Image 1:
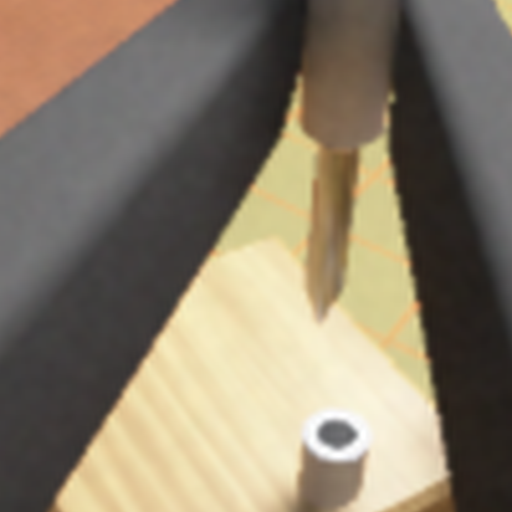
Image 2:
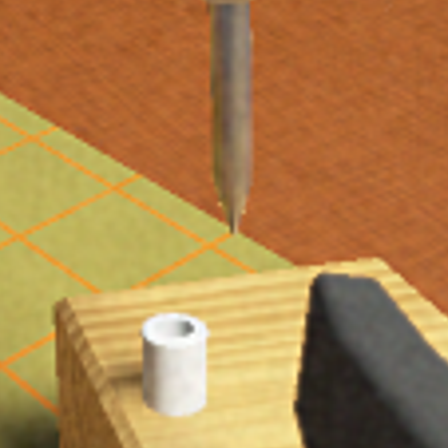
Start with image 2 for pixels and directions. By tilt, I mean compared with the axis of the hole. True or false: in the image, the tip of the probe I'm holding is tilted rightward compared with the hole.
True

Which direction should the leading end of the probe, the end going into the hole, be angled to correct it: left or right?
left

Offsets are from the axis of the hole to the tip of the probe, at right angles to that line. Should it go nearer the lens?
Yes

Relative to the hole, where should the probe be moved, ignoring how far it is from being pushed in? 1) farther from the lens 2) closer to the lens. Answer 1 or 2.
2

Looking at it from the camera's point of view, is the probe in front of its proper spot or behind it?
behind

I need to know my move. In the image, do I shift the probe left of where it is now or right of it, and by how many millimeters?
Left of it, 8.3 mm
